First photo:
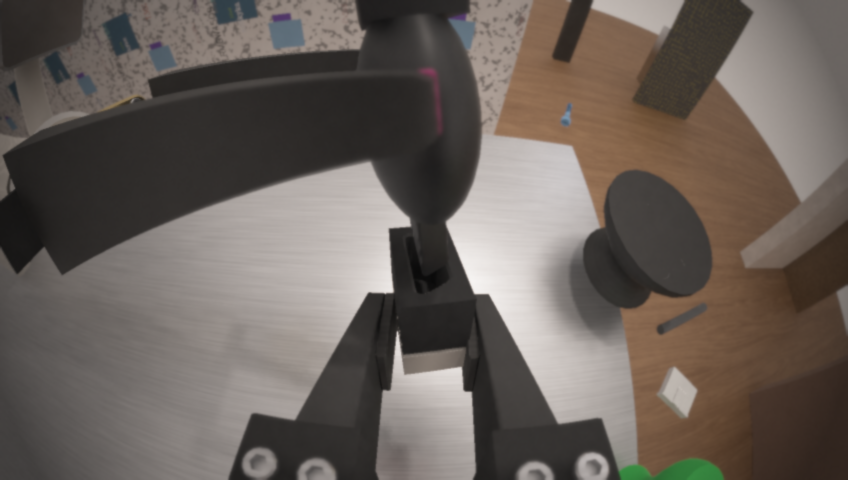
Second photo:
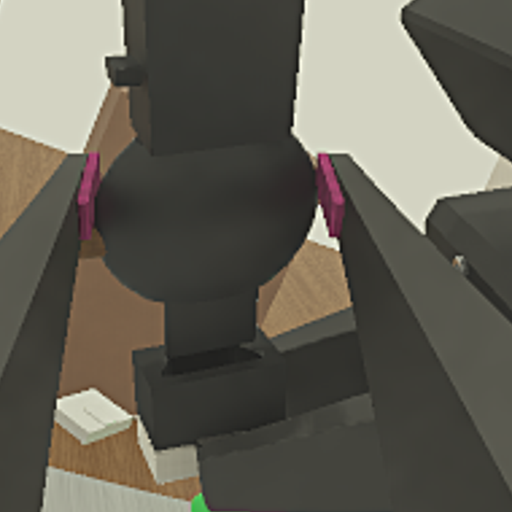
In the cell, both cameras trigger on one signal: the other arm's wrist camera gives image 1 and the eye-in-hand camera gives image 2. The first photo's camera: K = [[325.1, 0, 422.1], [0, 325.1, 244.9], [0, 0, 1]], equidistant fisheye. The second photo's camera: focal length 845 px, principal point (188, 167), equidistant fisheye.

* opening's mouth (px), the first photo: (426, 258)
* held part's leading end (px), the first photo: (429, 247)
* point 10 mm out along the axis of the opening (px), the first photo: (427, 218)
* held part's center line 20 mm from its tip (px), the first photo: (419, 157)
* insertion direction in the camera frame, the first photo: [-0.01, 0.81, 0.58]
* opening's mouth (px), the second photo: (208, 356)
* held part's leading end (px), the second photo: (207, 341)
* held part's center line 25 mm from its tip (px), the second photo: (208, 229)
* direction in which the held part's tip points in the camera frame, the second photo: [0.00, 0.90, 0.43]
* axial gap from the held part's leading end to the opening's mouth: 0.0030 m
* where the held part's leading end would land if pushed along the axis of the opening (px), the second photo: (207, 355)
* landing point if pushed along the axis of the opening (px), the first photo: (429, 258)
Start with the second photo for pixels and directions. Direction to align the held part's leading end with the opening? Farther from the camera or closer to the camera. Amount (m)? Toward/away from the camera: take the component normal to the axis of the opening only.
0.0005 m closer
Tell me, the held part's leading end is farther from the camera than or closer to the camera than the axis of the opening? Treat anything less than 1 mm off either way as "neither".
neither
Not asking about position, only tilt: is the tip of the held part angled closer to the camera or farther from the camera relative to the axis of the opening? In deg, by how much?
6° farther
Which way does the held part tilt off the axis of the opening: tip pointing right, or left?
left
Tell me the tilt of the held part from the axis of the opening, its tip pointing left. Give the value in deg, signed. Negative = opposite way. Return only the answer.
+2
